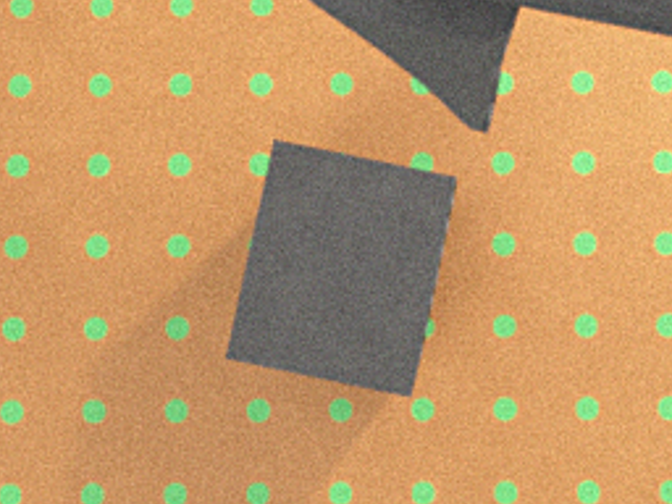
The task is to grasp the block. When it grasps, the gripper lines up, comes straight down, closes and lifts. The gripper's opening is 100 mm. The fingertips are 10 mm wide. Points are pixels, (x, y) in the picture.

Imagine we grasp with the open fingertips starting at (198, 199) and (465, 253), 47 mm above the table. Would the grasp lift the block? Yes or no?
Yes
